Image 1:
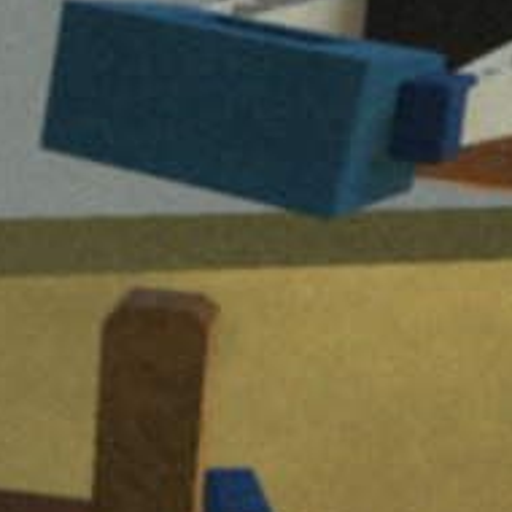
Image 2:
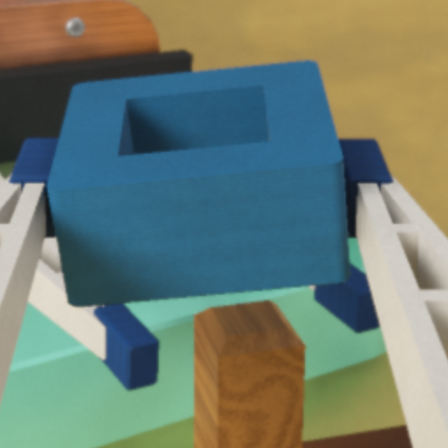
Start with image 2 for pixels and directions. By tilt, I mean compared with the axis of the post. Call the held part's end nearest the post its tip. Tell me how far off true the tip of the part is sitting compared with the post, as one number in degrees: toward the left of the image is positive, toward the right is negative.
-6°
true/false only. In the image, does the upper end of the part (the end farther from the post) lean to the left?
true
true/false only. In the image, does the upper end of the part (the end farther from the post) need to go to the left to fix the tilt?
false
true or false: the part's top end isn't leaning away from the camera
true
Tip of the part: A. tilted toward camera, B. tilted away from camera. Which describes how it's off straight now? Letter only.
B
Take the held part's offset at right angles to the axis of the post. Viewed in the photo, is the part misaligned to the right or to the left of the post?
Left
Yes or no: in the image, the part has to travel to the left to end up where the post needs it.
No
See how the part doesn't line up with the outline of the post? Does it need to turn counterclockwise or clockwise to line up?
counterclockwise
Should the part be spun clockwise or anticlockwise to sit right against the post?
anticlockwise
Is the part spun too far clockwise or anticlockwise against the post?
clockwise
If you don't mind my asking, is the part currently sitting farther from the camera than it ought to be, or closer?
closer
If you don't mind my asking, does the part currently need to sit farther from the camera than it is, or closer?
farther
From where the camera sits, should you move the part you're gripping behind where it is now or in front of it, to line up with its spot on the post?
Behind
